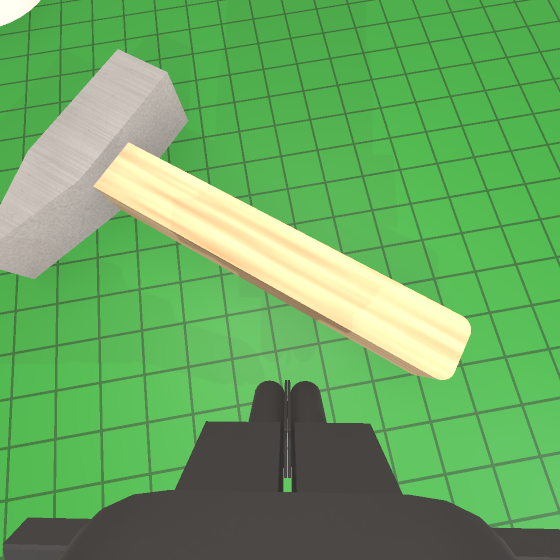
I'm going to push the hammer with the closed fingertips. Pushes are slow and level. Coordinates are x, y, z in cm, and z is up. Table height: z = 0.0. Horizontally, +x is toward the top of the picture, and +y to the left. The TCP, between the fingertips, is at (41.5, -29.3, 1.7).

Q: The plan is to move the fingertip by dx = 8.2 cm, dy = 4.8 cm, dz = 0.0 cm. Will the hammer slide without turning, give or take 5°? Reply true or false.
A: false
